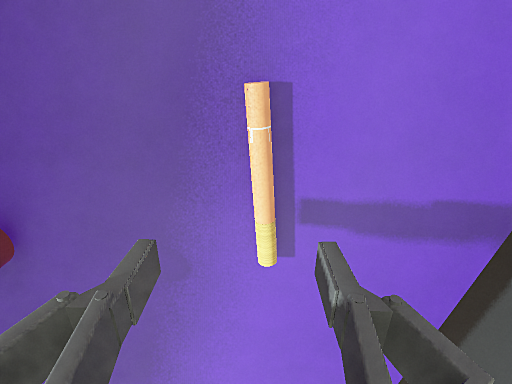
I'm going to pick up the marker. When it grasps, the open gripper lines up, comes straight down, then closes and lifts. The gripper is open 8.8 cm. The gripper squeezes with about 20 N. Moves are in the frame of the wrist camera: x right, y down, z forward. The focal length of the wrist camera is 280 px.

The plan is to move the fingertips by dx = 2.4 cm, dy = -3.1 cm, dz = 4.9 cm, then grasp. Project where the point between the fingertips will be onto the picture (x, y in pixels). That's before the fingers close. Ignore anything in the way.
(274, 199)

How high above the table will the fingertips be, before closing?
1.5 cm

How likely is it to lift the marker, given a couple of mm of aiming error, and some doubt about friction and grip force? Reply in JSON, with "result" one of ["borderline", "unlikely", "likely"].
{"result": "unlikely"}
